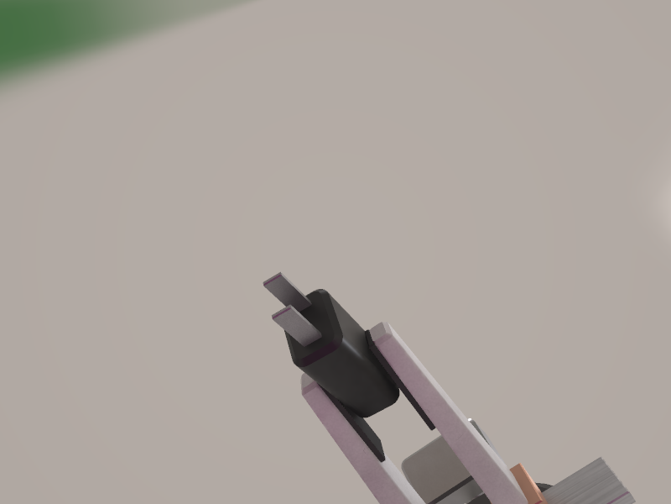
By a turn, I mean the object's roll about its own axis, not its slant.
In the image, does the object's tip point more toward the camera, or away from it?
toward

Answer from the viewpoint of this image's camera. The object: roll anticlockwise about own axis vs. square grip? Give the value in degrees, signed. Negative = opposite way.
-6
